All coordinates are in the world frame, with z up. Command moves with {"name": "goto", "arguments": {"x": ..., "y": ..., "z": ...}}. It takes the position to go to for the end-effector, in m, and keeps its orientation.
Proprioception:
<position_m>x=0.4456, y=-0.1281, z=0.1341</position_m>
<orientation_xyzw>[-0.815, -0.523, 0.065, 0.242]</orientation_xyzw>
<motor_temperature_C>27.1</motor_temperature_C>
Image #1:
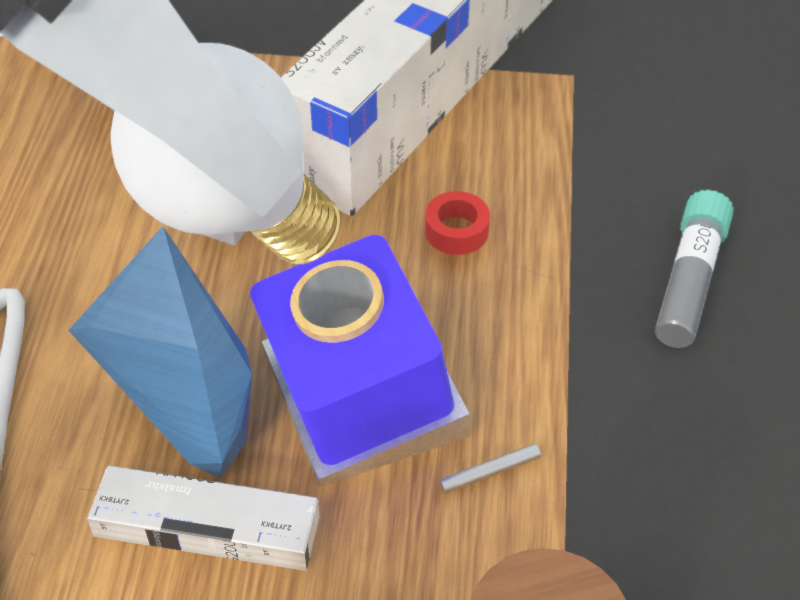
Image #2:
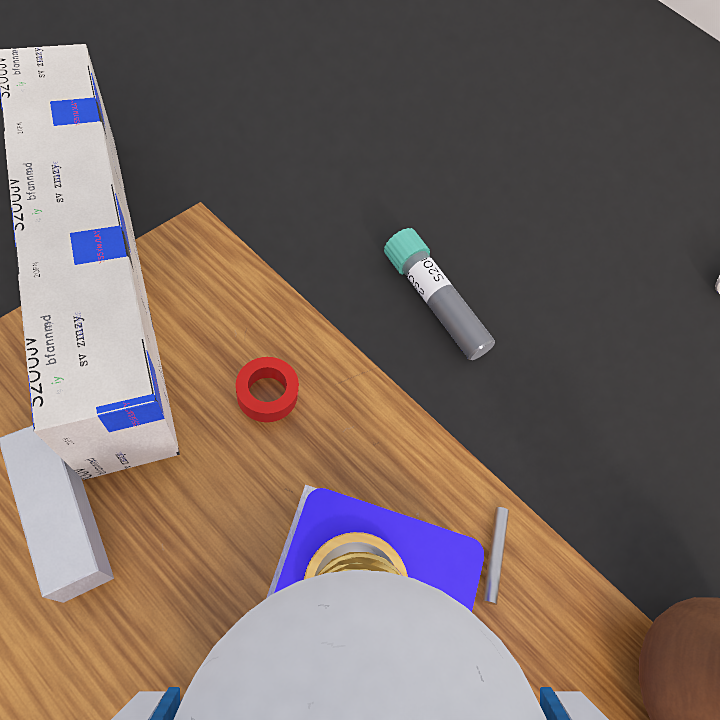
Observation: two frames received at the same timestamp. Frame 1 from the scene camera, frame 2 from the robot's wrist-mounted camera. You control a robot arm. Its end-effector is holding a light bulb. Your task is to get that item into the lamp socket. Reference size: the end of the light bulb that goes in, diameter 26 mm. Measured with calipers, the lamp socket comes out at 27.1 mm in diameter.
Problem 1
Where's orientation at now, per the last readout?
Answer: [-0.815, -0.523, 0.065, 0.242]
